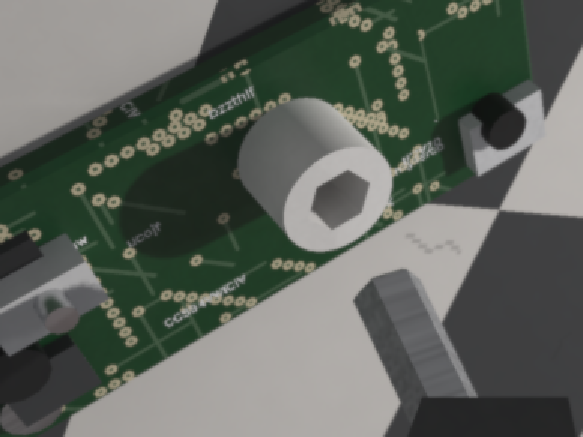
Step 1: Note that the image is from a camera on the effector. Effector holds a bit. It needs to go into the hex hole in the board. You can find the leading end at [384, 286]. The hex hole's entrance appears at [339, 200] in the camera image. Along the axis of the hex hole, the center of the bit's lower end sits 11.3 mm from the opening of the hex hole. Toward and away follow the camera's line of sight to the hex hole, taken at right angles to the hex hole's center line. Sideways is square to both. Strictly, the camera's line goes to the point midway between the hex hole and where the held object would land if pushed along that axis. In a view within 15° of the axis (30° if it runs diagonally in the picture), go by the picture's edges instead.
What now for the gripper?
Tilt the bit's back end 15° to the right and 12° toward the viewer, pivoting on its leading end. Roll it 10° anticlockwise, as seen from its back end. Shift the bit 2.4 mm to the right. Then slide it straight in.

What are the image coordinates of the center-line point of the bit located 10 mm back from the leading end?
[428, 376]

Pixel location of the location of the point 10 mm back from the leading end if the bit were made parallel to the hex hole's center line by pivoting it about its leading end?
[444, 351]

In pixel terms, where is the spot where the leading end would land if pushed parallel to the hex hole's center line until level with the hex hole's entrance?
[323, 218]

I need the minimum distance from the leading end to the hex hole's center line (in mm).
2.4 mm
